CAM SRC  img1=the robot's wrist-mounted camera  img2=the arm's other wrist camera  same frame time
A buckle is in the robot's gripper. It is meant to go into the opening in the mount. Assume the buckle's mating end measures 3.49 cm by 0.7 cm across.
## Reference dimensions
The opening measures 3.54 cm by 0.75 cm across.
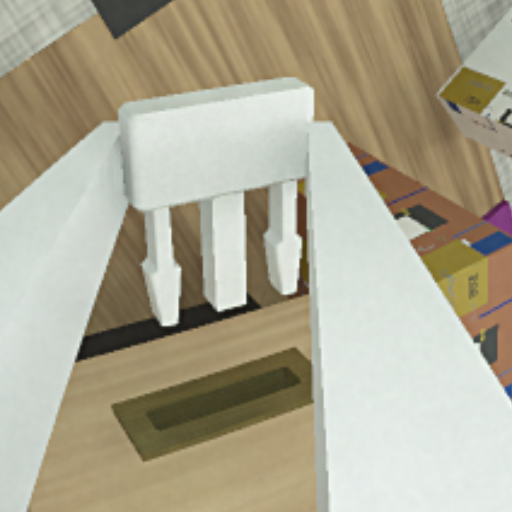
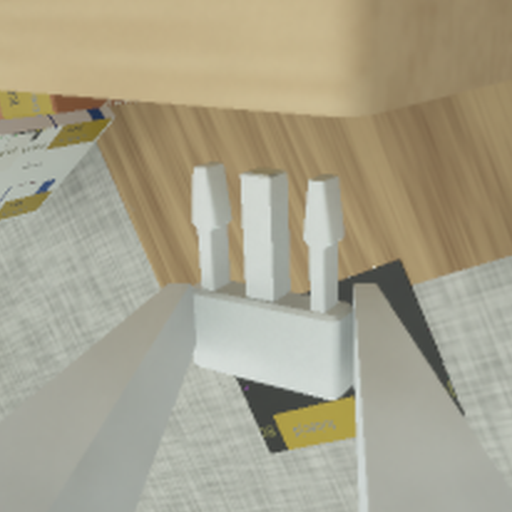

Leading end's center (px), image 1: [225, 301]
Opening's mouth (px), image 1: [225, 397]
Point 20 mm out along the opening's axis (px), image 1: [221, 322]
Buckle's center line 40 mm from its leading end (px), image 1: [219, 128]
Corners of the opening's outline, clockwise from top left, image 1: [144, 411], [286, 365], [303, 382], [157, 431]
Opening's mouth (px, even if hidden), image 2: [256, 77]
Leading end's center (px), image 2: [264, 171]
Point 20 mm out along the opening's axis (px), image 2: [260, 184]
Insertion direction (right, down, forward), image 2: [0.00, -0.93, -0.37]
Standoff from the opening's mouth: 19.3 mm
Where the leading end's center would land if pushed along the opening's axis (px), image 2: [260, 73]
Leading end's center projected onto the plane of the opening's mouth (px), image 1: [228, 372]

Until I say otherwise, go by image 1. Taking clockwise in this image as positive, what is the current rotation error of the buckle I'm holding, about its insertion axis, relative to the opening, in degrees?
+3°

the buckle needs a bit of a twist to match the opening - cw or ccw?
ccw

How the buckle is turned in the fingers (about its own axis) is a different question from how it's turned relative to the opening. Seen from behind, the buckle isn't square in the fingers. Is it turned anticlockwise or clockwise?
anticlockwise

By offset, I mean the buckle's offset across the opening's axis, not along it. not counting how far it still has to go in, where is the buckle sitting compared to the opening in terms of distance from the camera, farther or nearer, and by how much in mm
farther, 9.3 mm

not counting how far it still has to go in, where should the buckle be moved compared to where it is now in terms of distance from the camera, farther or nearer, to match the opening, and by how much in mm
nearer, 9.3 mm

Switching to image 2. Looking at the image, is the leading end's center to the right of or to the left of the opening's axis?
Right
